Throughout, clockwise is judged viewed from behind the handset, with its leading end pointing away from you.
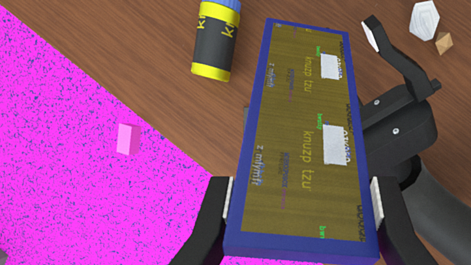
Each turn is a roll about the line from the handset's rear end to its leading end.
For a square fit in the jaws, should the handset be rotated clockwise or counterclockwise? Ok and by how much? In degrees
counterclockwise, 10 degrees
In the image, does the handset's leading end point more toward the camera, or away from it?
away
